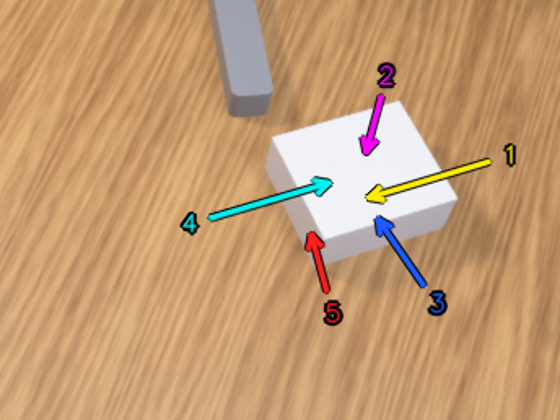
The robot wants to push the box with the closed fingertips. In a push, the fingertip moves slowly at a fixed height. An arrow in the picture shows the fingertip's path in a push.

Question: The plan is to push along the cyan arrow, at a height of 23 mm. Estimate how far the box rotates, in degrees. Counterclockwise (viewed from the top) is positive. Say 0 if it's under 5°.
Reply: 0
